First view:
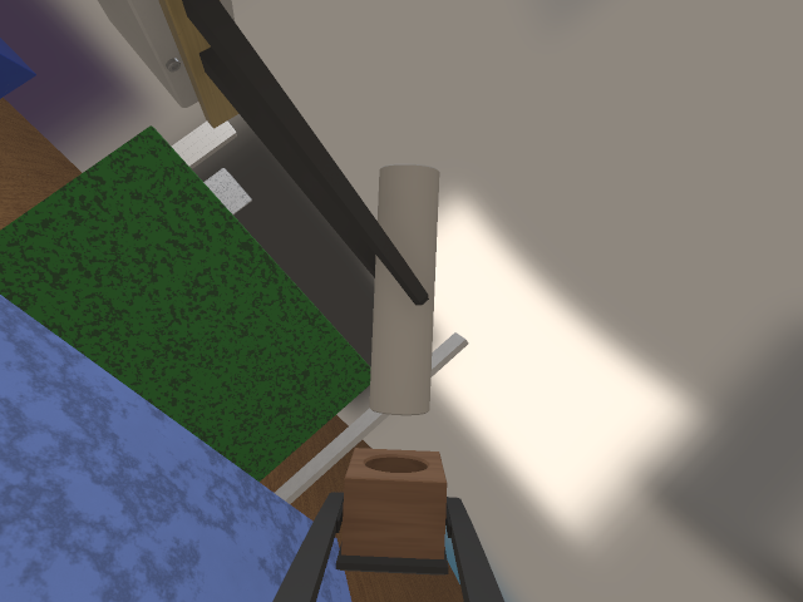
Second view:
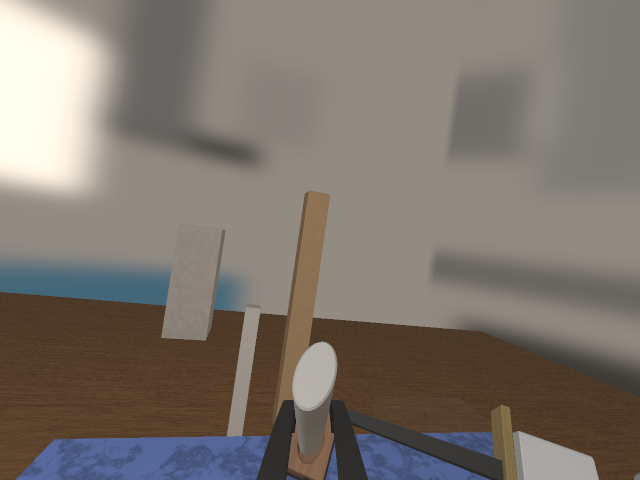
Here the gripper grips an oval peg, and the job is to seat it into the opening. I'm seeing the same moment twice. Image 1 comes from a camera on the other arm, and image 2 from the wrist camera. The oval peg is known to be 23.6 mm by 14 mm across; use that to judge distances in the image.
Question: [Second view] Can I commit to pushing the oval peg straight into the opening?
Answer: Yes. It's lined up and straight, so guide it straight in.
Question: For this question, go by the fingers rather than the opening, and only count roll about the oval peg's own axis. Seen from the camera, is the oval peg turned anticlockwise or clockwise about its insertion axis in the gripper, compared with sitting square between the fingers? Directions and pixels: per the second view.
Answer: Clockwise
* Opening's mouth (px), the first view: x=396, y=463
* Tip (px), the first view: x=399, y=410
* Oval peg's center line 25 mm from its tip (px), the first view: x=402, y=346
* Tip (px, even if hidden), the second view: x=312, y=431
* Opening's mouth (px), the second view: x=311, y=438
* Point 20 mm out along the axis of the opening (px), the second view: x=311, y=432
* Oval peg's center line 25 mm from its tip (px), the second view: x=312, y=421
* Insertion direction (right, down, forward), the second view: [-0.03, 0.69, 0.72]
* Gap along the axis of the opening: 0.0205 m
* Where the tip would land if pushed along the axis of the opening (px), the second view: x=311, y=438
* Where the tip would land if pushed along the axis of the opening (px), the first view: x=397, y=463
